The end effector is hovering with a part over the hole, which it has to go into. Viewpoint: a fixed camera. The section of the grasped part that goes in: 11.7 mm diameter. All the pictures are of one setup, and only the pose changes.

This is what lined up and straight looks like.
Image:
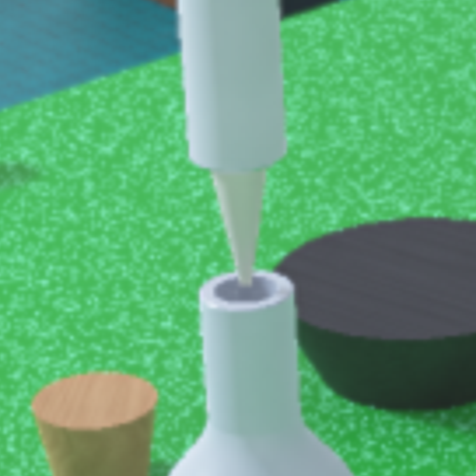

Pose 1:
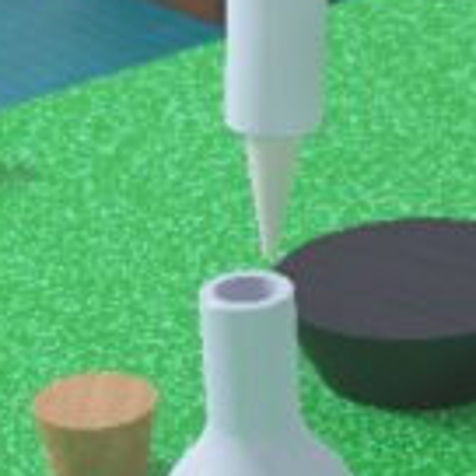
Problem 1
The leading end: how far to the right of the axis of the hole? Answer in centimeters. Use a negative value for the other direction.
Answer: 0.5
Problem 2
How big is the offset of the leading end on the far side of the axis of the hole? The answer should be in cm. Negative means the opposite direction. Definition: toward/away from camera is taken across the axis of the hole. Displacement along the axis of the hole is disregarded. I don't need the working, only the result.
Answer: 0.2
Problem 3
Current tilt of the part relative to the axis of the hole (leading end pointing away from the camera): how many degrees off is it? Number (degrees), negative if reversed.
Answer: -4.3
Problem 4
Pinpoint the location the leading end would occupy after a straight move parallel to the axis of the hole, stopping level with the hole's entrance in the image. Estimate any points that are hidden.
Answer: (271, 283)
